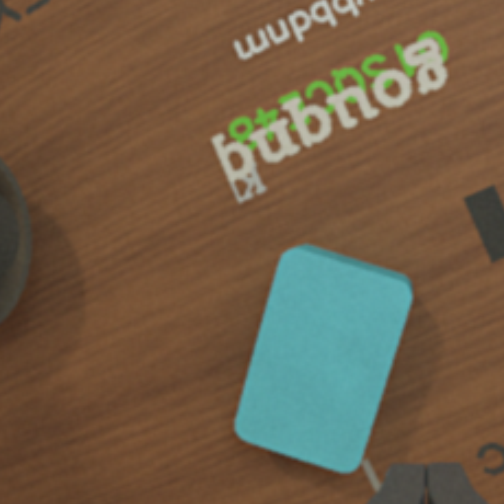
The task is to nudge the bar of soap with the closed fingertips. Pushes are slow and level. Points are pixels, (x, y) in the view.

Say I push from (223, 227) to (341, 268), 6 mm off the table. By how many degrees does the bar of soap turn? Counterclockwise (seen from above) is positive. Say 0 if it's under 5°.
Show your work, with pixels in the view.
In the view, it goes mostly right.
The center of mass is at (324, 357).
The push's line passes above the center of mass.
Pushing right, above the center of mass, turns it clockwise.
Answer: -30
